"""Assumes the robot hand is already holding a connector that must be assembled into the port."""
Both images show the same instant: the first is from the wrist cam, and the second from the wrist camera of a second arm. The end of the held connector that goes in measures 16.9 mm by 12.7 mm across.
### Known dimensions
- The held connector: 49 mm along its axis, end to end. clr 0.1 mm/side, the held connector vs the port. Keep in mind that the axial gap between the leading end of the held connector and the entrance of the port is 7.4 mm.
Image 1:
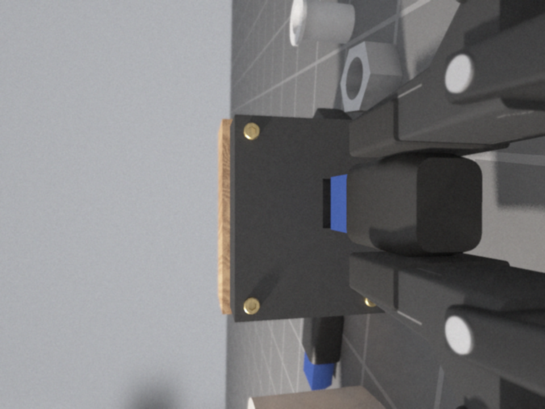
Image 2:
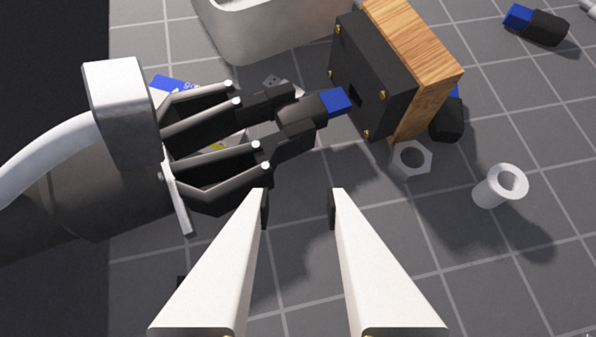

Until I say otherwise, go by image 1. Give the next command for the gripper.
It's lined up and straight, so guide it straight in.

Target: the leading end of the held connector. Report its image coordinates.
(349, 203)

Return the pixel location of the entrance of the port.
(340, 203)

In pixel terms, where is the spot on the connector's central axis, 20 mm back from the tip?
(378, 203)

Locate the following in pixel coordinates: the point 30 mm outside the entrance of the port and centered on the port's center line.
(383, 203)

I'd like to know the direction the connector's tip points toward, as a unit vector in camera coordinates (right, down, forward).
[-0.20, -0.01, 0.98]

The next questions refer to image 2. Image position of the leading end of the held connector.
(345, 101)

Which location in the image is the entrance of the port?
(354, 97)

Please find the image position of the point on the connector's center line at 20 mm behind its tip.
(318, 110)

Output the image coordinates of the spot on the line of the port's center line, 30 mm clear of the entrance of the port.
(315, 111)

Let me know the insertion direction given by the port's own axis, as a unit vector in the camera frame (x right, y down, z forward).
[0.91, -0.36, 0.21]

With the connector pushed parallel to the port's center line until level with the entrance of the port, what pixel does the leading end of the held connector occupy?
(354, 97)

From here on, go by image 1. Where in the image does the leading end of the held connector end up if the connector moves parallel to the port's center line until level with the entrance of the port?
(340, 203)
